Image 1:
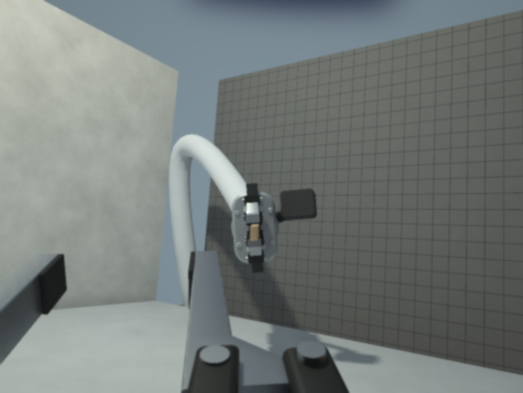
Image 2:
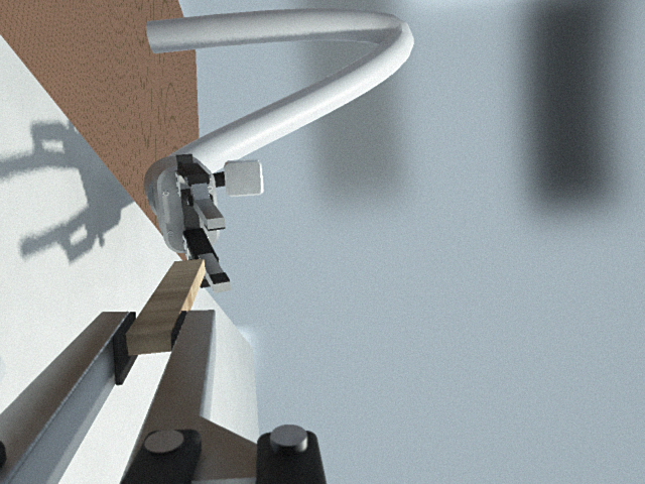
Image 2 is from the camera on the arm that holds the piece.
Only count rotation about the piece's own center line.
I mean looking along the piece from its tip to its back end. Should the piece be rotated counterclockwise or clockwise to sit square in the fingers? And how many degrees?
counterclockwise, 5°
